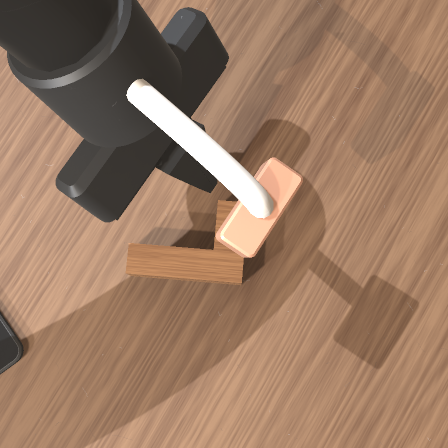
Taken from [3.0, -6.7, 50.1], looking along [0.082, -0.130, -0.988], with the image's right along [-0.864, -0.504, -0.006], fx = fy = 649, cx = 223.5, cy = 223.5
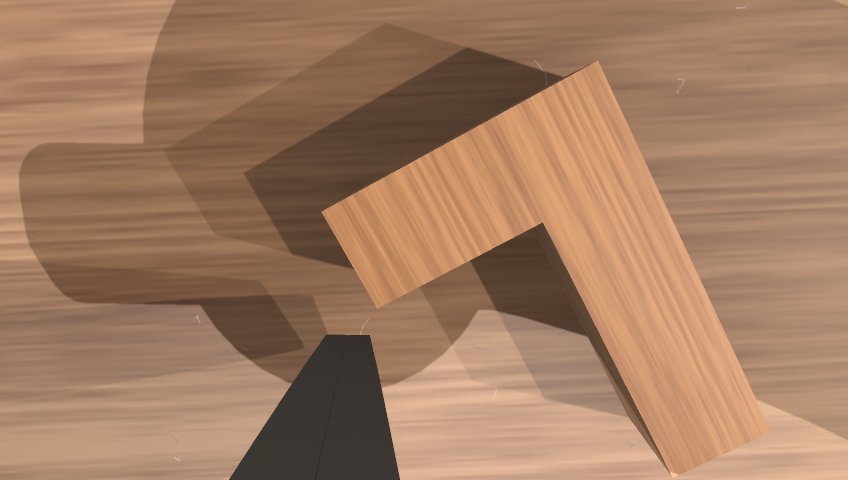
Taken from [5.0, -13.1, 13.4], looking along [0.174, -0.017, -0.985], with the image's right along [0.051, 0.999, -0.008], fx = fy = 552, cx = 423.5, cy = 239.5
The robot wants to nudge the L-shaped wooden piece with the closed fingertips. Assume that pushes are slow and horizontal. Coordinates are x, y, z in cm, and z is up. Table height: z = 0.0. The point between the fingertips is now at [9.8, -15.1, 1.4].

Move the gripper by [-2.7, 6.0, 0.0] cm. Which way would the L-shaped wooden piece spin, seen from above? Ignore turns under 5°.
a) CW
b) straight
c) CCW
b
